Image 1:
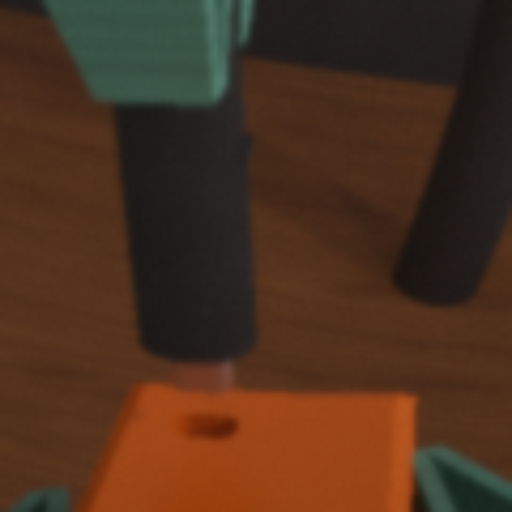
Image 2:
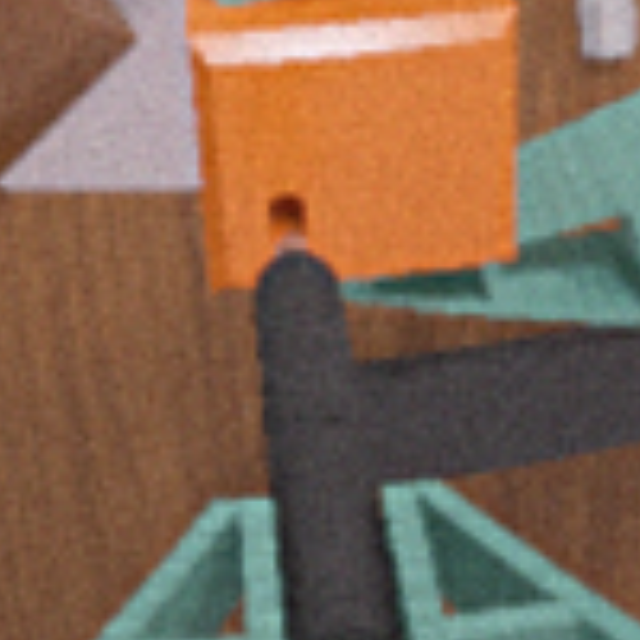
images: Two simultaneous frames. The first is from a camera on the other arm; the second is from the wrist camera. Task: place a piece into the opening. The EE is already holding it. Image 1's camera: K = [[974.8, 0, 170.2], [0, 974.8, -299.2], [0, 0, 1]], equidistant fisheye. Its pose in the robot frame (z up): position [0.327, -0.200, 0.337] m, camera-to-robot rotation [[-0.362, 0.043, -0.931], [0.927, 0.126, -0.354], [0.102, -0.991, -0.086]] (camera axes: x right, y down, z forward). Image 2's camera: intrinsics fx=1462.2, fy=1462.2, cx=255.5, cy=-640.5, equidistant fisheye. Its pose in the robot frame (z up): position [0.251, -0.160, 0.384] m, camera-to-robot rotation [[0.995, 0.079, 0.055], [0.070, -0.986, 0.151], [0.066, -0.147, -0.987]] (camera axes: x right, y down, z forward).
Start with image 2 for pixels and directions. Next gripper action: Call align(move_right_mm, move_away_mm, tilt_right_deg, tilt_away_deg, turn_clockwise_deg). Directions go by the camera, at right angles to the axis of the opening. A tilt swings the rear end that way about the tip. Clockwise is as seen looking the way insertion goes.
align(0.0, 0.0, 0, 0, 0)
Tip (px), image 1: (201, 384)
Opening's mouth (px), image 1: (205, 425)
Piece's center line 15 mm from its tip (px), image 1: (189, 247)
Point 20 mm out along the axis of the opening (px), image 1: (190, 250)
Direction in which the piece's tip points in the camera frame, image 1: [0.07, 1.00, 0.02]
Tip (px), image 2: (292, 257)
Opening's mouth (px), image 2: (287, 221)
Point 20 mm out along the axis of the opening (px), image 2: (307, 375)
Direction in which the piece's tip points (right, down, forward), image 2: [-0.05, -0.04, 1.00]
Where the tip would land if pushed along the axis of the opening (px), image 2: (287, 221)
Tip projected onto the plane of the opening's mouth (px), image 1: (205, 425)
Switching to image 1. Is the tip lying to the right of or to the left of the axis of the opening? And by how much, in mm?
0 mm
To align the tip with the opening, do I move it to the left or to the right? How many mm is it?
0 mm
